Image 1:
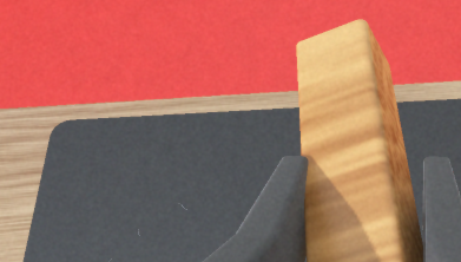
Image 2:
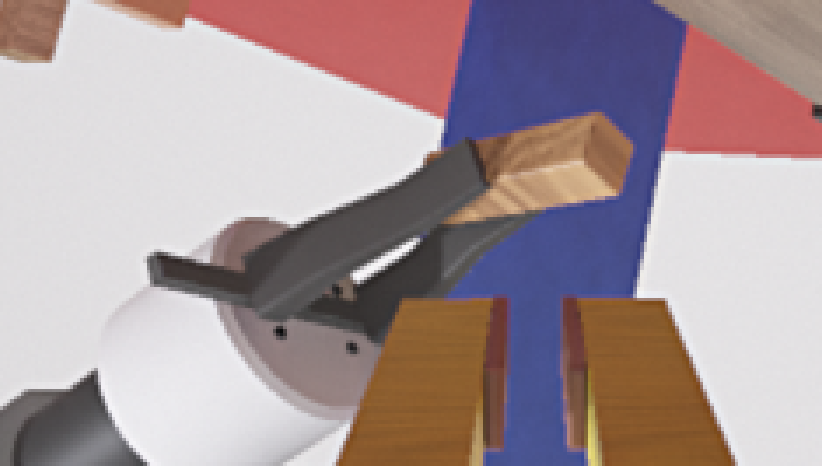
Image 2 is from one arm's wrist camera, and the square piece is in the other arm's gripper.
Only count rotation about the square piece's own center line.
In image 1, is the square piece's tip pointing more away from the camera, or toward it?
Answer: Away

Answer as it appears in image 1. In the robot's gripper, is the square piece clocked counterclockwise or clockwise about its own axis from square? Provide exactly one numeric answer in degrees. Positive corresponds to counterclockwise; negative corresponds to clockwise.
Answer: +19

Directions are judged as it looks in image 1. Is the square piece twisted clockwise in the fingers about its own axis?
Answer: No

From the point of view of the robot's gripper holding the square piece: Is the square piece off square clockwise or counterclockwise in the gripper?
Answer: Counterclockwise

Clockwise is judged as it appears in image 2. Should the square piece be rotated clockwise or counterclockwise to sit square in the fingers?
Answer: Counterclockwise
